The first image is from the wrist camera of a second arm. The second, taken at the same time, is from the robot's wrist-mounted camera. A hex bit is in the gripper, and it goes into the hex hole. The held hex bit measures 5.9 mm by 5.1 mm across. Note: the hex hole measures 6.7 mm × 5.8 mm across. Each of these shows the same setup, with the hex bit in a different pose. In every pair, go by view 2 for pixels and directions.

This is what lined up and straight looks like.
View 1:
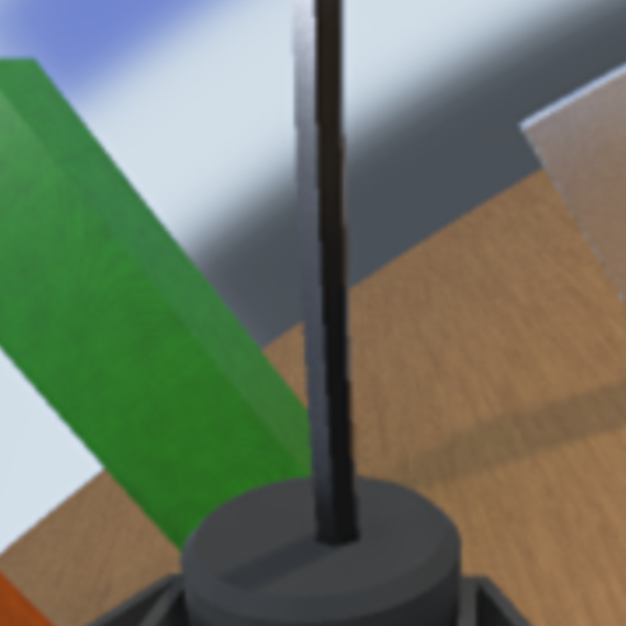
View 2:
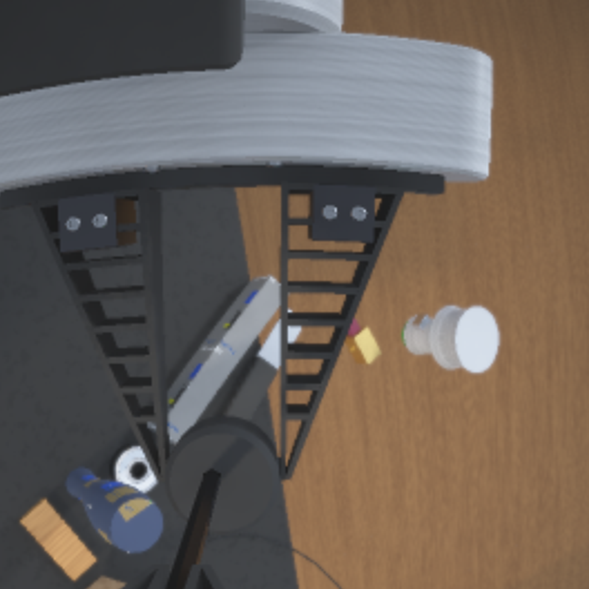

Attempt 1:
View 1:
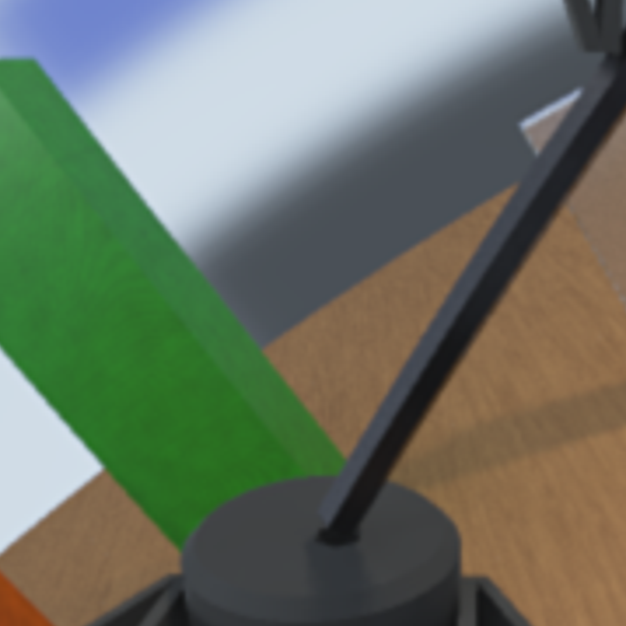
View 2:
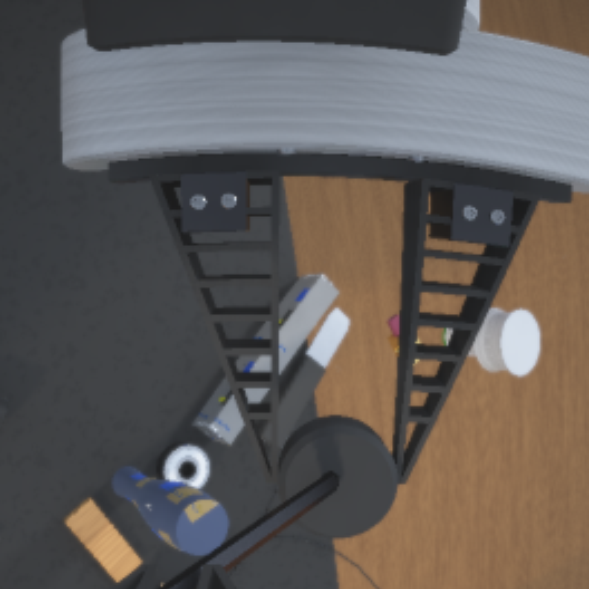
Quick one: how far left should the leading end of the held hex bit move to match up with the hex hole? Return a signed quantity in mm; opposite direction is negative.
0

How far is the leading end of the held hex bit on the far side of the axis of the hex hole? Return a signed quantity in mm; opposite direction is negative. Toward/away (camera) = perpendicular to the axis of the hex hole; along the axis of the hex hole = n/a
0

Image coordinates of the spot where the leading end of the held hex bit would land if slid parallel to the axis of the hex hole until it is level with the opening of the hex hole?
[330, 480]

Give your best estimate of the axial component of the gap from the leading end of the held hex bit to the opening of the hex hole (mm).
2 mm

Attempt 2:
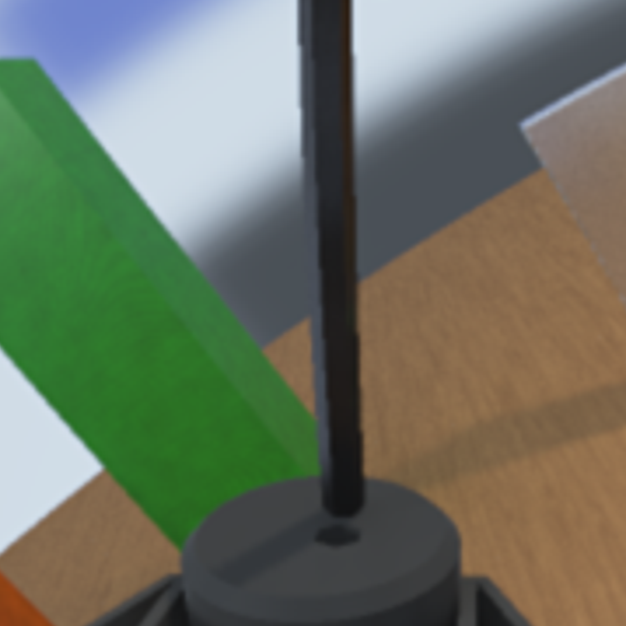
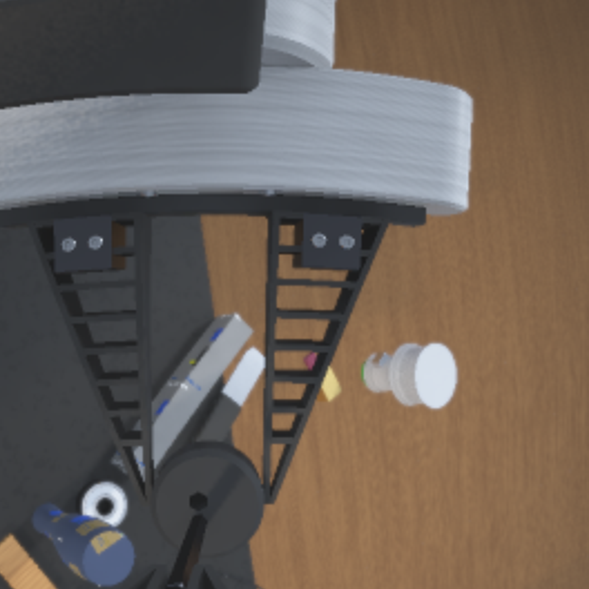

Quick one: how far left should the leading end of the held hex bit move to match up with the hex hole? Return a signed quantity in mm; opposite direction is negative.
1

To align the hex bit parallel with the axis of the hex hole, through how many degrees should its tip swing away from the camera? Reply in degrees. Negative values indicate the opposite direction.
-7.6

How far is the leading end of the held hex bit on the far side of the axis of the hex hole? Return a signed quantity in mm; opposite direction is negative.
7

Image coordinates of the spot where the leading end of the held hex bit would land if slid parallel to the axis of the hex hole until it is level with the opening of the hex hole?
[198, 521]

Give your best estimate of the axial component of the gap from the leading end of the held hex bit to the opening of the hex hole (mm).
0 mm
